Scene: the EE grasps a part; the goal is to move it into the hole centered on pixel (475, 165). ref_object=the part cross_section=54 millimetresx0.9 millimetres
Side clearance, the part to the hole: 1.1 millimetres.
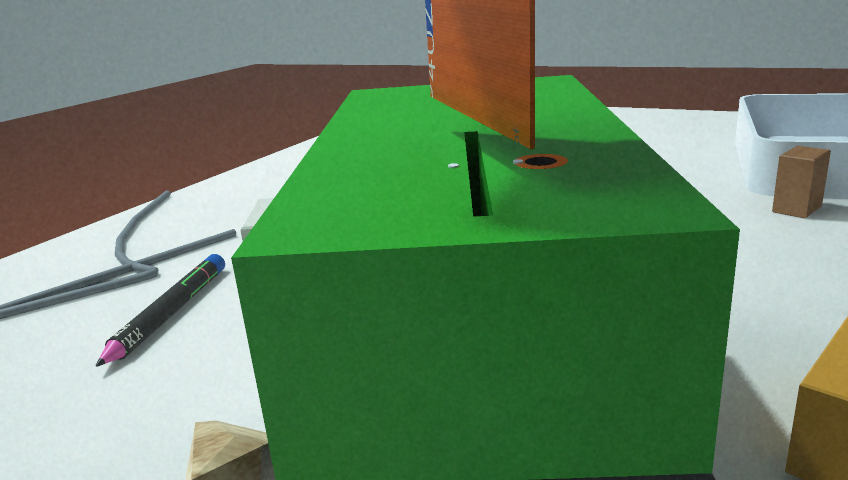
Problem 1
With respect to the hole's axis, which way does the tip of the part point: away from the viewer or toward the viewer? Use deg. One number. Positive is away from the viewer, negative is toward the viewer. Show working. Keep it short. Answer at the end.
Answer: If it were straight, the part would be seen about 78° from end-on
It's seen about 78° from end-on
Its top leans 78 - 78 = 0°
Answer: 0
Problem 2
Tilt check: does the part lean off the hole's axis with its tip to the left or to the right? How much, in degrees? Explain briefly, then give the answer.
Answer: Tip at (473, 118)
20 mm back along its center line: (469, 12)
If it were straight, that would be at (468, 12)
The difference has a component of 1.2 px to the right
At about 5.37 px/mm, that's 1.2 / 5.37 = 0.2 mm
Its top leans asin(0.2 / 20) = 1° that way, so its tip points to the left
Answer: 1° left
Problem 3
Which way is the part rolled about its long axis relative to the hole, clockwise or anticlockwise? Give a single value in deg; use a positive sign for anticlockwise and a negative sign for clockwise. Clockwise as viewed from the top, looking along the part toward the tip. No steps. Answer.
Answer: 19
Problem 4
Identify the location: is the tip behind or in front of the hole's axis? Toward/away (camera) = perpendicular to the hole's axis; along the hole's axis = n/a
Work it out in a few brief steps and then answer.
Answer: Tip at (473, 118), hole at (475, 165)
Gap along the axis ≈ 7.9 mm
Pushed straight in, it lands at (475, 157)
Its miss has a component of 8.3 px away from the viewer
Scale that way ≈ 1.4 px/mm
Offset = 8.3 / 1.4 = 5.9 mm
Answer: behind
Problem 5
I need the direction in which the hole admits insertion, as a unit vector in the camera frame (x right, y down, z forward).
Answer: [0.07, 0.92, 0.38]
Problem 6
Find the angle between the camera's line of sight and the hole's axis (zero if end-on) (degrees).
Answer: 74
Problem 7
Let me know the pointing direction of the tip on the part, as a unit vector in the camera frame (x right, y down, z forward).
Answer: [0.06, 0.92, 0.38]
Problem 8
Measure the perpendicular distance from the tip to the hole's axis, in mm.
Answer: 5.9
